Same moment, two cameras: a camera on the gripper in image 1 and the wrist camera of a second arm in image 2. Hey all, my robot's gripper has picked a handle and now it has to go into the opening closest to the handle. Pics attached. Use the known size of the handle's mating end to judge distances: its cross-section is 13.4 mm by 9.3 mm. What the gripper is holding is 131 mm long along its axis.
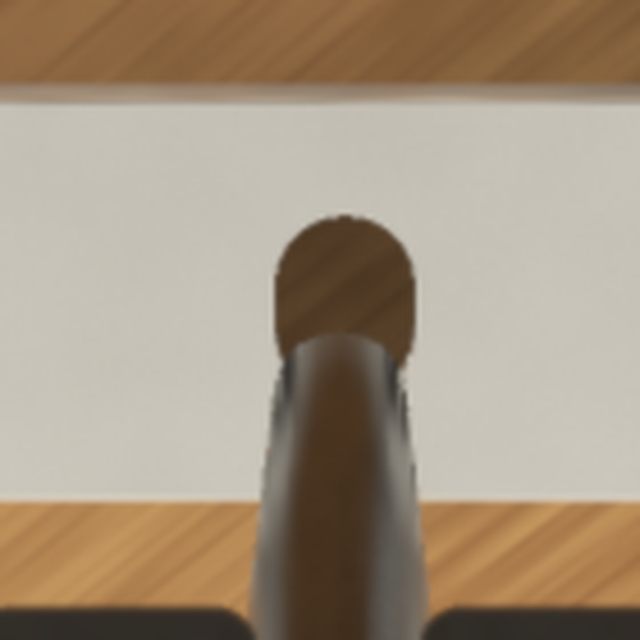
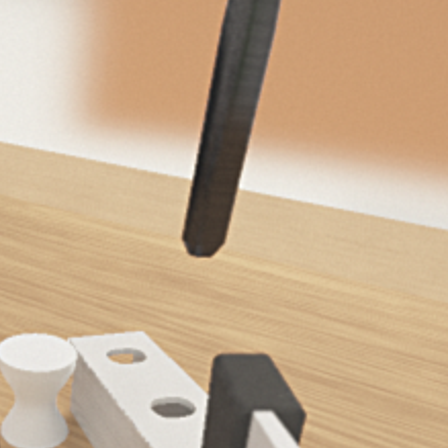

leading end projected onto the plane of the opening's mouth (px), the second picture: (167, 408)
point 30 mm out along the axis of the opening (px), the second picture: (190, 329)
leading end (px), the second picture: (200, 254)
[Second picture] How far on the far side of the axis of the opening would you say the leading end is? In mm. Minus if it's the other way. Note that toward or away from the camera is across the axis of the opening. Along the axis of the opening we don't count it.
-1.9
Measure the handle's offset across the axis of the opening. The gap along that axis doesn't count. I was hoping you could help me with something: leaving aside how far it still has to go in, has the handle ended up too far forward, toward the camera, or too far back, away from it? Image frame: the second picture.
forward
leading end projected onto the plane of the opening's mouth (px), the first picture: (339, 283)
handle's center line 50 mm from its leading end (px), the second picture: (245, 41)
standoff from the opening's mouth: 54.5 mm
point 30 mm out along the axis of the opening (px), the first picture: (345, 380)
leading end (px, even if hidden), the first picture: (339, 417)
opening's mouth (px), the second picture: (173, 407)
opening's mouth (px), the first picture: (345, 311)
